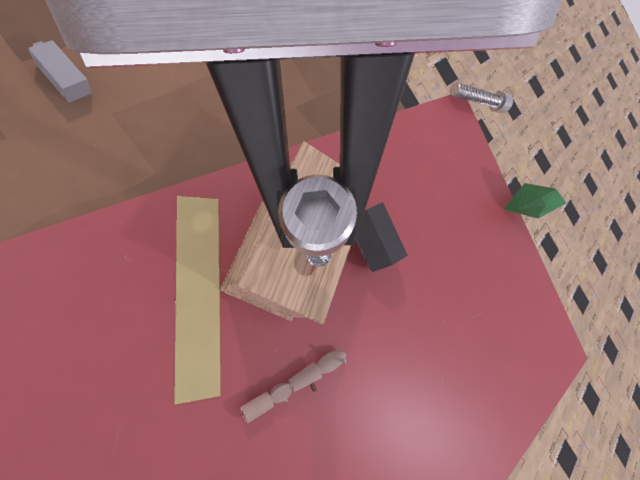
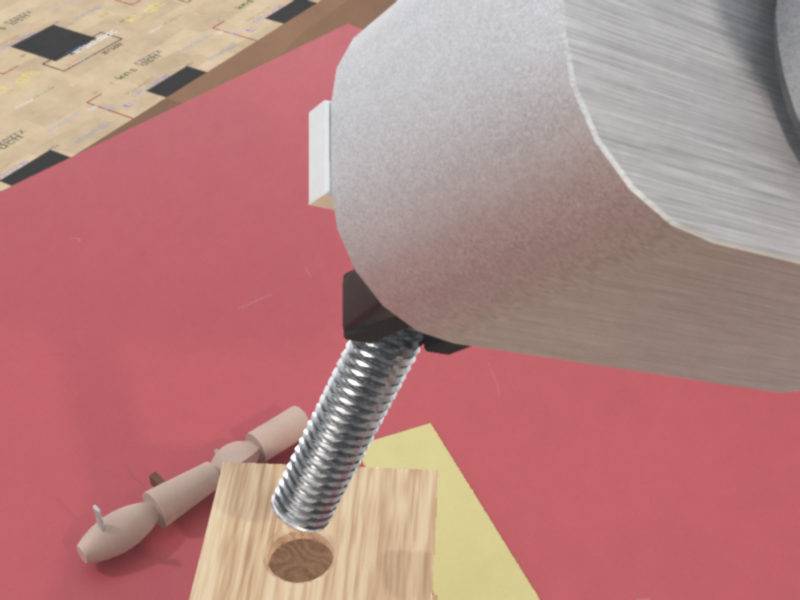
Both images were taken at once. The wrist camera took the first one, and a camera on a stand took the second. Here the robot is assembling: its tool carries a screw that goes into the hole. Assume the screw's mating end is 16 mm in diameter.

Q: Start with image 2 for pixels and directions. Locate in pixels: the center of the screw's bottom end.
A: (299, 511)
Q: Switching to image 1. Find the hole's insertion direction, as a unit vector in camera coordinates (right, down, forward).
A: [-0.44, 0.18, 0.88]
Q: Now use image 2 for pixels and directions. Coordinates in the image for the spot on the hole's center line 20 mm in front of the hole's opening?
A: (294, 500)
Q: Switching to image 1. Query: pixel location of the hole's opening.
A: (306, 262)
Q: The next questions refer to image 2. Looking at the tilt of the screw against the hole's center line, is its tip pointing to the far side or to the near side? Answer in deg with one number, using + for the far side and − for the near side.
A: -6
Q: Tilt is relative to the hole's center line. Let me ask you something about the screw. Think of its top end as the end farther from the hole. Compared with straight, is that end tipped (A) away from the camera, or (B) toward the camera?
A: A
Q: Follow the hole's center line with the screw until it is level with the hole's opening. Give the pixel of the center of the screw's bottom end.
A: (304, 560)
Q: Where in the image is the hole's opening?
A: (300, 552)
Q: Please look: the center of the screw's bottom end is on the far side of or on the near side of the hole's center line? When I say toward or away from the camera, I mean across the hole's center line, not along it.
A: Near side
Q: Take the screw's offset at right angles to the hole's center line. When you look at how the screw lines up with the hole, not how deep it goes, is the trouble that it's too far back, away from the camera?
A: No
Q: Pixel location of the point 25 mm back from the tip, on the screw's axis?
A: (337, 436)
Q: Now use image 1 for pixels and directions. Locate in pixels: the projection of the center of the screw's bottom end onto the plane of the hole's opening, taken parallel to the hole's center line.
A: (306, 258)
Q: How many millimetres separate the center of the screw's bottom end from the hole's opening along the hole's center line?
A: 19 mm
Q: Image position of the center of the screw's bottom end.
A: (319, 254)
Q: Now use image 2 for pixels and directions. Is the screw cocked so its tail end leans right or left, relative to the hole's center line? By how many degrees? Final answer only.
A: 26° right
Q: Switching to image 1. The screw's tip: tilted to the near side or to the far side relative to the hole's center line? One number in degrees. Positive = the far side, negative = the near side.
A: +26
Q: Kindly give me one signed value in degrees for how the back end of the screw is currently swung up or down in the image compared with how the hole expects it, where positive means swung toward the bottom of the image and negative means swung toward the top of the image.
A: -7°
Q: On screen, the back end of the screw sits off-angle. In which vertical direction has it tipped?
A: Up
